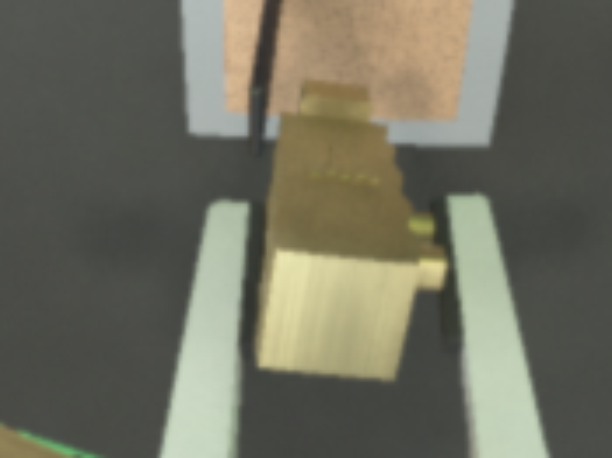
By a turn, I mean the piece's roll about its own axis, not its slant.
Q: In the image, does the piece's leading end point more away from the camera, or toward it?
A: away

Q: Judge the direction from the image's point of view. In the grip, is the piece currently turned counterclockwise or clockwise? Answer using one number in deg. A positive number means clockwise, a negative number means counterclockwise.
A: 10
